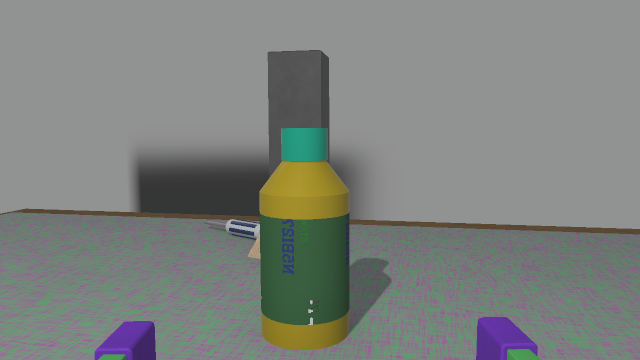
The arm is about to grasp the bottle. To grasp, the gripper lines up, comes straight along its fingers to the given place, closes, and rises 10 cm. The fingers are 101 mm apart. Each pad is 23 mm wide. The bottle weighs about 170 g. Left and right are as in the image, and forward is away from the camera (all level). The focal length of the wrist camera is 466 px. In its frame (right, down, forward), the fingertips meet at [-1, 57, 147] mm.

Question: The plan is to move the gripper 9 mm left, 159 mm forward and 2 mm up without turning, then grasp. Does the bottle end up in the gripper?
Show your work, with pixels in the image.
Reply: Open fingertips: [227, 240] and [381, 238]
Their height above the table: 55 mm
Way in: clear.
The fingers overlap it by 43 mm from their tips.
Width at the pads: 54 mm
Once gripped, the pads press on it head-on.
Weight: about 170 g
Center of mass: [304, 247]
The pads can hold that.
Answer: Yes

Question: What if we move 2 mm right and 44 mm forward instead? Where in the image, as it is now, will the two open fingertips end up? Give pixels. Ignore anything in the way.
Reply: [199, 308] and [445, 305]
